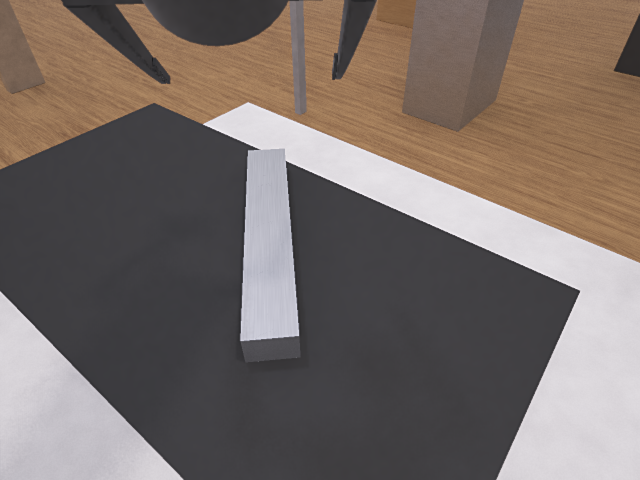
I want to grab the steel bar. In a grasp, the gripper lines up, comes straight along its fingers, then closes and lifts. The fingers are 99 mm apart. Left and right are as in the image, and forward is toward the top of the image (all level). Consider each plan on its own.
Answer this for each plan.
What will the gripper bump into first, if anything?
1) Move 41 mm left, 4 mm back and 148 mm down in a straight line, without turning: The steel bar
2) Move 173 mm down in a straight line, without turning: The table
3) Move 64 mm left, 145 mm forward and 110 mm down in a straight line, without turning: Nothing
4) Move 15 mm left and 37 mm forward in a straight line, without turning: Nothing
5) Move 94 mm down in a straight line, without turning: Nothing
